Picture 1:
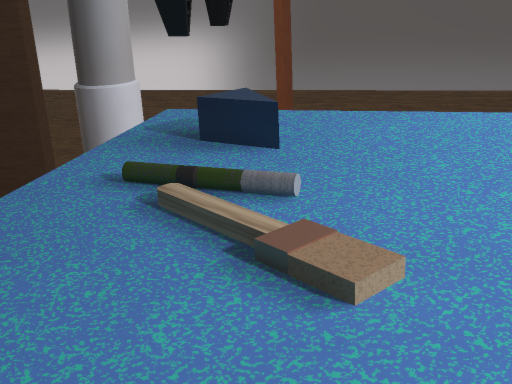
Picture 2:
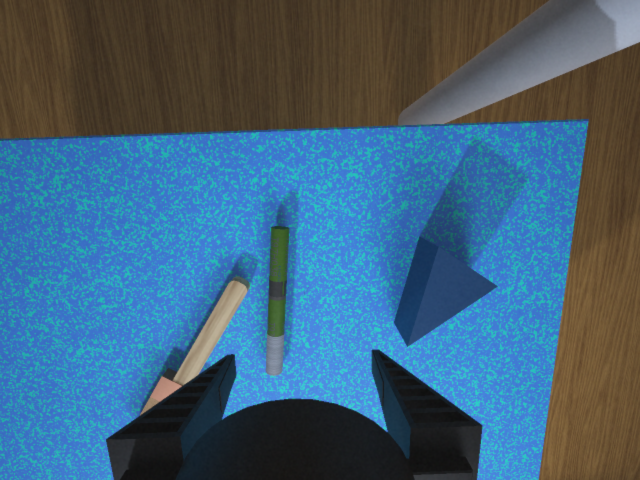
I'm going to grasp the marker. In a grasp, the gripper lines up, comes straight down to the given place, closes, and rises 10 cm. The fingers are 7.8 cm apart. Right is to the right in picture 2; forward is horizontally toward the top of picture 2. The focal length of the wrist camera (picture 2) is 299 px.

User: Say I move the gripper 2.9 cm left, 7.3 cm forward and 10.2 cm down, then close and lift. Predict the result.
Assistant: The fingers miss it, and close on air.

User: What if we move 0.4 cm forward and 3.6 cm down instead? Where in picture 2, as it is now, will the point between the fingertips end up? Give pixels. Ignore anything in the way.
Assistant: (305, 326)

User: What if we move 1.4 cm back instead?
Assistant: (304, 383)

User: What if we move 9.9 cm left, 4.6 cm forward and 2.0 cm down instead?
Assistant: (140, 277)

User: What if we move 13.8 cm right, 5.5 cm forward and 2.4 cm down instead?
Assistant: (524, 258)

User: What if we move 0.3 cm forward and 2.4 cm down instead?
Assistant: (304, 335)

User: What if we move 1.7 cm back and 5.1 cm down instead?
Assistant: (306, 342)

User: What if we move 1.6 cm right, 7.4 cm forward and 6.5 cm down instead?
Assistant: (327, 219)

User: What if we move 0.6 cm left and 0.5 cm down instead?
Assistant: (293, 357)
